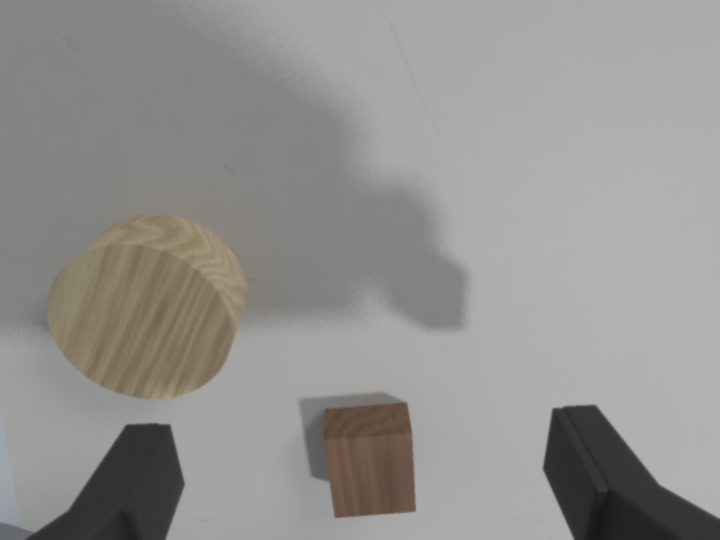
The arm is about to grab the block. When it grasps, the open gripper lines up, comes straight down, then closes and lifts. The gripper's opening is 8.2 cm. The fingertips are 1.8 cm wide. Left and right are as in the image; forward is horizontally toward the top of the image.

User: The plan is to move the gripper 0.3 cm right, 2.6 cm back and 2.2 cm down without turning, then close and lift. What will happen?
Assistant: The fingers miss it, and close on air.

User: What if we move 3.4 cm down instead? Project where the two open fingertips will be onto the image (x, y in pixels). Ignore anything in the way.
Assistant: (213, 364) and (504, 352)

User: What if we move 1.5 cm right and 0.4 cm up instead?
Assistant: (241, 468) and (621, 452)

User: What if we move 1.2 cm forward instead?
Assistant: (168, 413) and (552, 397)
